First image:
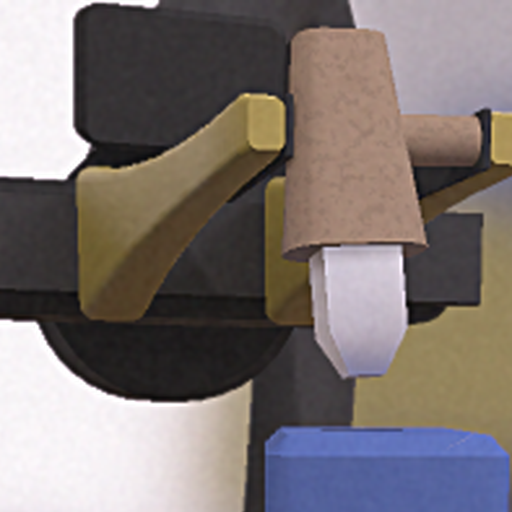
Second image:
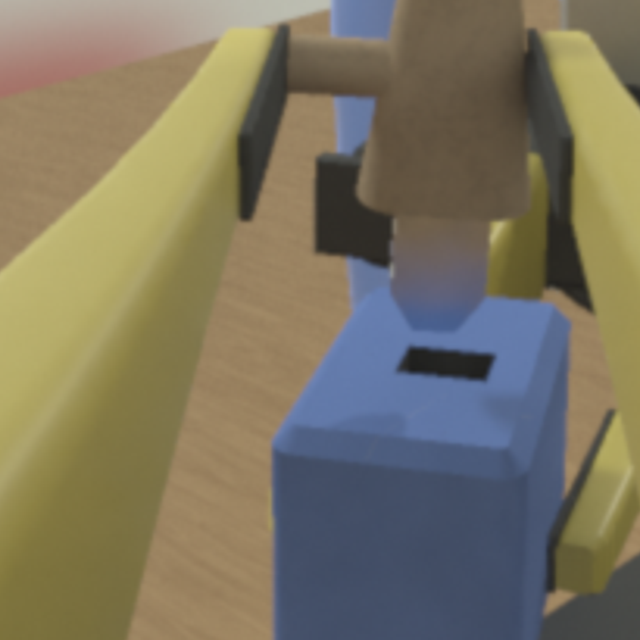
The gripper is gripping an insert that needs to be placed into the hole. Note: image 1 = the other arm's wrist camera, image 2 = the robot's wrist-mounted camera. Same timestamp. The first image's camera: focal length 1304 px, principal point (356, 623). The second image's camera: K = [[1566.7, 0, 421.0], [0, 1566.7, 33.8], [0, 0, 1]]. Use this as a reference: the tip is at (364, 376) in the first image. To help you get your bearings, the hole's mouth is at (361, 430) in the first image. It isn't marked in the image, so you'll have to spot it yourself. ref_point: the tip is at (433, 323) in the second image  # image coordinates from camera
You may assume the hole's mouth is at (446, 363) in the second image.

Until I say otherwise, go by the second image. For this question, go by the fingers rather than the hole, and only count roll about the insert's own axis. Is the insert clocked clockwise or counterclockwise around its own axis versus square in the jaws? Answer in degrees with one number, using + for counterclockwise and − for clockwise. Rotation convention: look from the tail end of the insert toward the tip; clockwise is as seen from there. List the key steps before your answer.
Across its tip, its midline runs from (411, 322) to (454, 325)
Square in the fingers, that would run from (411, 322) to (454, 325)
So it's rolled about 0°
So: 0
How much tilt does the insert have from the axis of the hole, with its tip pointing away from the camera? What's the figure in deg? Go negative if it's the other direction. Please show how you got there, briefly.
If it were straight, the insert would be seen about 66° from end-on
It's seen about 60° from end-on
Its tail end leans 66 - 60 = 6° closer to the camera, so its tip points farther from the camera
So: 6
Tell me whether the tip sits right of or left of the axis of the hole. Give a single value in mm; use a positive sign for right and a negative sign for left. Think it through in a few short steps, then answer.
Tip at (433, 323), hole at (446, 363)
Gap along the axis ≈ 5.8 mm
Pushed straight in, it lands at (432, 380)
Its miss has a component of 13.9 px left
Scale that way ≈ 10.36 px/mm
Offset = 13.9 / 10.36 = 1.3 mm
So: -1.3
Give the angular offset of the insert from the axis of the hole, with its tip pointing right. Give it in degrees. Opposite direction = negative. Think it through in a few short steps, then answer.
Tip at (433, 323)
30 mm back along its center line: (458, 25)
If it were straight, that would be at (438, 13)
The difference has a component of 19.5 px right
At about 11.23 px/mm, that's 19.5 / 11.23 = 1.7 mm
Its tail end leans asin(1.7 / 30) = 3° that way, so its tip points left
So: -3
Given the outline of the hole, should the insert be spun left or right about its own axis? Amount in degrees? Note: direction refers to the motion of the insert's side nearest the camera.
Left, 12 degrees
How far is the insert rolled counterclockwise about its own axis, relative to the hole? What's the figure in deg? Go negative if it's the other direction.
12
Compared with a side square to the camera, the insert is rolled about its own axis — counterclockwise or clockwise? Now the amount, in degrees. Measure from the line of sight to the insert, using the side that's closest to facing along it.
Counterclockwise, 3 degrees
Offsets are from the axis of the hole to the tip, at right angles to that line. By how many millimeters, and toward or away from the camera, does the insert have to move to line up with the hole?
3.9 mm away from the camera.
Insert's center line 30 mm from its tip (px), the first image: (342, 96)
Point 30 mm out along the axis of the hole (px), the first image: (363, 137)
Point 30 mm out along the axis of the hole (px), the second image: (452, 65)
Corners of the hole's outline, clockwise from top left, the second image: (408, 345), (497, 354), (486, 382), (394, 372)
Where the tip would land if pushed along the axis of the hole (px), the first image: (363, 429)
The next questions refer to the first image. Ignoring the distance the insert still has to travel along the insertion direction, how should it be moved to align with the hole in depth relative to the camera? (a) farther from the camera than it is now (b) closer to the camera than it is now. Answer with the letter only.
b
